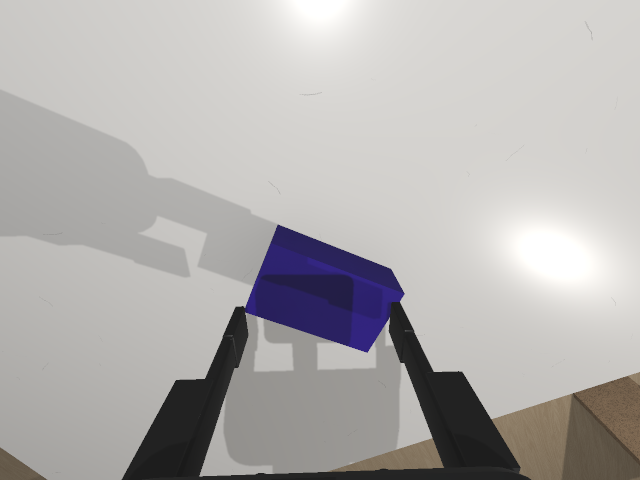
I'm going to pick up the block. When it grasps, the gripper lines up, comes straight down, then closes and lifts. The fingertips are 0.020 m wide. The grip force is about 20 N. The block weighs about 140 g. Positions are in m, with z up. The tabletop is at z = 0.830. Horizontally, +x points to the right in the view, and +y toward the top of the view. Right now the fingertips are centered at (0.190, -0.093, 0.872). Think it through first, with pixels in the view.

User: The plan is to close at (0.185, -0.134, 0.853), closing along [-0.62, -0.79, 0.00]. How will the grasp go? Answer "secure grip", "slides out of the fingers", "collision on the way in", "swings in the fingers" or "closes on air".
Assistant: Open fingertips: (277, 384) and (351, 309)
Their height above the table: 0.023 m
Way in: a finger hits the block at (369, 321).
Answer: collision on the way in
